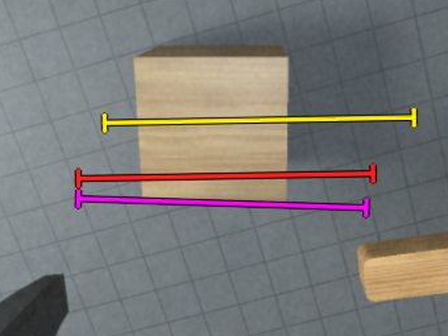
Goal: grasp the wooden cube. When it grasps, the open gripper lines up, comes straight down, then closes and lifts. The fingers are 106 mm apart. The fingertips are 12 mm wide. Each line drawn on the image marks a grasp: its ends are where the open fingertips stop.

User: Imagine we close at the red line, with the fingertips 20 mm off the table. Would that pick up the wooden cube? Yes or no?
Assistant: Yes
